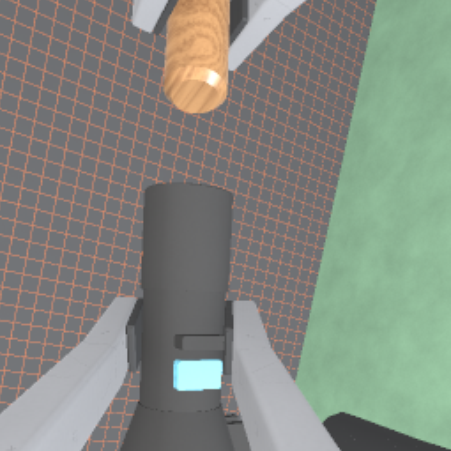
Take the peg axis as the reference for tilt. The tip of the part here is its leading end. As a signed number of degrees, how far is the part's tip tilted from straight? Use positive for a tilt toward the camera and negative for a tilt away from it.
+17°

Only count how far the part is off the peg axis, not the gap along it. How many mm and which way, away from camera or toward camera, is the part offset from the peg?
2 mm toward the camera.

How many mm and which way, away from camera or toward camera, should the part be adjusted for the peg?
2 mm away from the camera.
